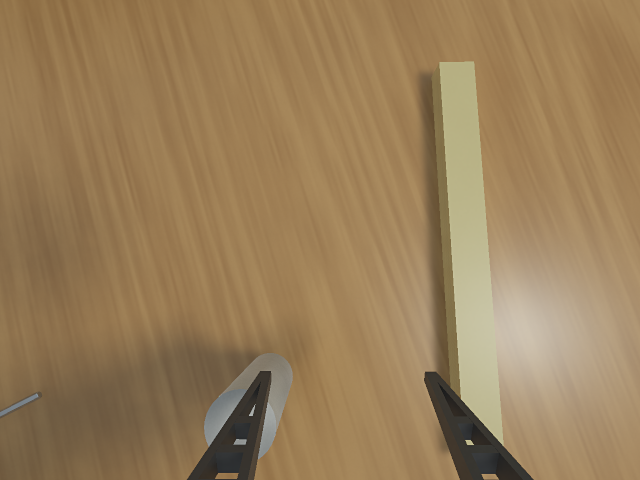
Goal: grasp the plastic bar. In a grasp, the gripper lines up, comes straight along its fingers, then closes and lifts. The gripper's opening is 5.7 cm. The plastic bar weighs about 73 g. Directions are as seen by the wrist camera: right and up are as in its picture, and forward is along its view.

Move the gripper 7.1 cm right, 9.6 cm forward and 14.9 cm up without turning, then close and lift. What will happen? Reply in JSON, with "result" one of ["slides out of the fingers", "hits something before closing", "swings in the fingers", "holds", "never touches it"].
{"result": "holds"}
